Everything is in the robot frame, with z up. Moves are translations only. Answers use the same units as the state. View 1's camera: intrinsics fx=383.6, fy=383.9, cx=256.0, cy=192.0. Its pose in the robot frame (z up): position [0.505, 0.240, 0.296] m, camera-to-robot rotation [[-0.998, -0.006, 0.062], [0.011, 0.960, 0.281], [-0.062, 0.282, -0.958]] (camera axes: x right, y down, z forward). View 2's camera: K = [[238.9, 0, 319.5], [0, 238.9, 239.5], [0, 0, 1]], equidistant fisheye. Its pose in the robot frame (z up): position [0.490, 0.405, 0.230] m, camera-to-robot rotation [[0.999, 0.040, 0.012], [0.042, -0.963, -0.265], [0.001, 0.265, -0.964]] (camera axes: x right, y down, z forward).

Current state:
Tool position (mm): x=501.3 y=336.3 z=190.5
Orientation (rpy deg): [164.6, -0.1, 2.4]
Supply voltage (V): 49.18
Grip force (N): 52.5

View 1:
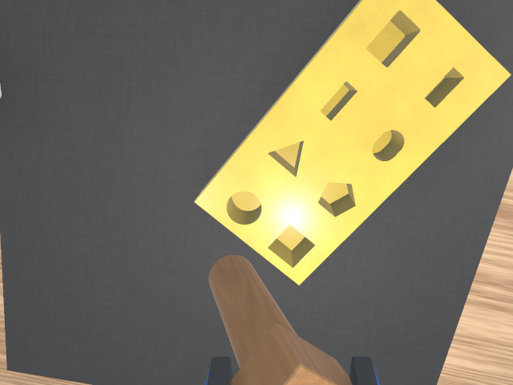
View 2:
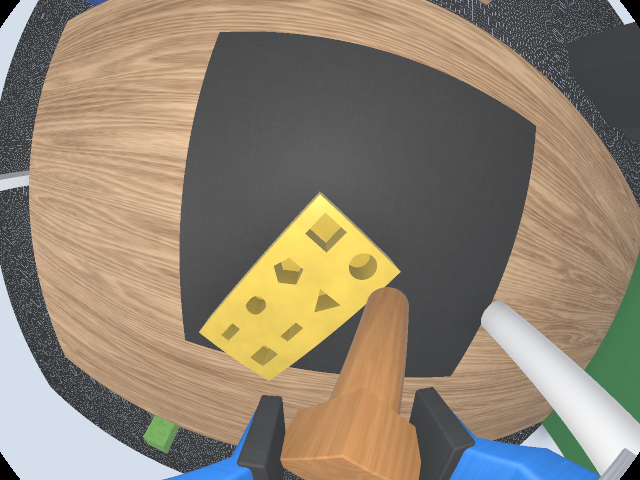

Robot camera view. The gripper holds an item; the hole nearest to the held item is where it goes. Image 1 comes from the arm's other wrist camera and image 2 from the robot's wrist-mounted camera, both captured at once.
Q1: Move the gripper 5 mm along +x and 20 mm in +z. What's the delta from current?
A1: x=5.0 y=0.0 z=20.0
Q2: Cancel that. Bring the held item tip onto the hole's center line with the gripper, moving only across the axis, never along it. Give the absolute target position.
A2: x=502.3 y=327.0 z=190.5
